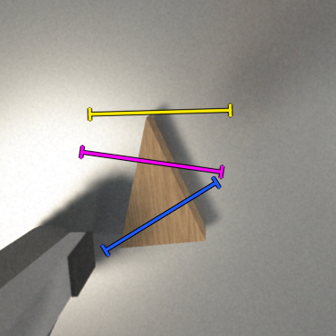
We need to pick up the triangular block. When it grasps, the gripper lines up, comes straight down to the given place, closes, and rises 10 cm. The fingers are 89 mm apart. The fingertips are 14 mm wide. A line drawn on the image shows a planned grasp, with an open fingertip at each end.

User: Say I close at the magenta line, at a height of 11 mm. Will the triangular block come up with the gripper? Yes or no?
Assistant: Yes
